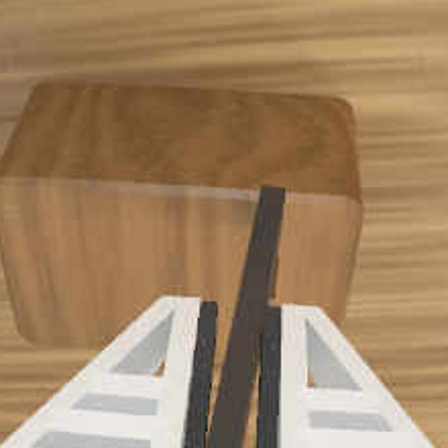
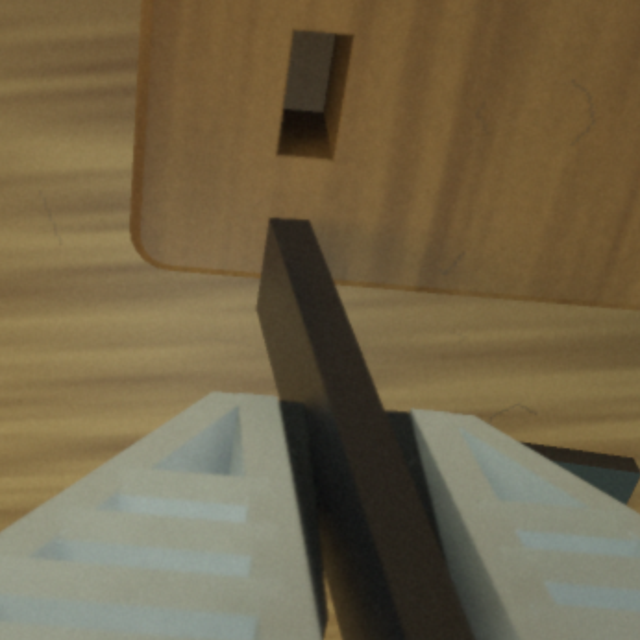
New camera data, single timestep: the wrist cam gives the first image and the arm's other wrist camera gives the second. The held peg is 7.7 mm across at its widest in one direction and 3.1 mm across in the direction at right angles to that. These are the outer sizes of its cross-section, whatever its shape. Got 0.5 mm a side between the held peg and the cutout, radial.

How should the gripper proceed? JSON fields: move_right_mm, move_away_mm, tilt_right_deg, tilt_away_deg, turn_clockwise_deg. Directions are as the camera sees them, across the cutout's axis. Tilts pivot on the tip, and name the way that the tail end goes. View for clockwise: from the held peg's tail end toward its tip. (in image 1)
{"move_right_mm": -1.0, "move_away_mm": 12.8, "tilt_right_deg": 6, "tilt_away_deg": 0, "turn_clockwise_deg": -1}
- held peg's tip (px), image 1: [271, 208]
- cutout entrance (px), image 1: [261, 277]
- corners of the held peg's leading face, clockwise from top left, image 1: [261, 183], [286, 187], [281, 232], [257, 229]
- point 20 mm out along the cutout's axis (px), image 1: [255, 393]
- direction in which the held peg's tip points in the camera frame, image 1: [0.14, -0.68, 0.72]
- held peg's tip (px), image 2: [281, 264]
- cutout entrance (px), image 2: [314, 97]
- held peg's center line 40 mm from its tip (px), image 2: [391, 607]
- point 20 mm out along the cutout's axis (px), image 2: [336, 205]
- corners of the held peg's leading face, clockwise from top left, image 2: [268, 216], [308, 218], [293, 309], [255, 307]
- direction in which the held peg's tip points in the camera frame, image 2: [-0.06, -0.61, 0.79]
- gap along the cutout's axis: 0.3 mm
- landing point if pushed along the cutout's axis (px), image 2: [281, 262]
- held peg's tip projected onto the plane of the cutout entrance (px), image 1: [271, 207]
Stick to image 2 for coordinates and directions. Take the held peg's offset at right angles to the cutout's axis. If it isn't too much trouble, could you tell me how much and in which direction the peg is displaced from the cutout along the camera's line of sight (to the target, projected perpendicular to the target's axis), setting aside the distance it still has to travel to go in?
12.2 mm away from the camera
